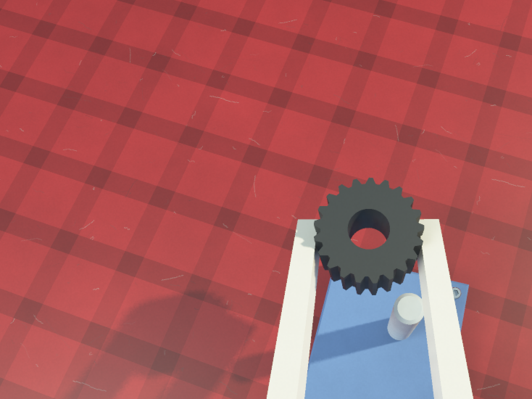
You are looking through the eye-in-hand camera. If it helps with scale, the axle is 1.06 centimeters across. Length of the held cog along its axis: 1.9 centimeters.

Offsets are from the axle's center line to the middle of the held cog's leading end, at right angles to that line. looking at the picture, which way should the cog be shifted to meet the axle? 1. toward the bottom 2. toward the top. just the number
1
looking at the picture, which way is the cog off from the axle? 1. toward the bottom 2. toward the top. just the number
2
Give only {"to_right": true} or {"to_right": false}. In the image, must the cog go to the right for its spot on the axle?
{"to_right": true}
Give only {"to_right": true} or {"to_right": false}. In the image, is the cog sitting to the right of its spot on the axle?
{"to_right": false}
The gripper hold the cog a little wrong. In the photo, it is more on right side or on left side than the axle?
Left side
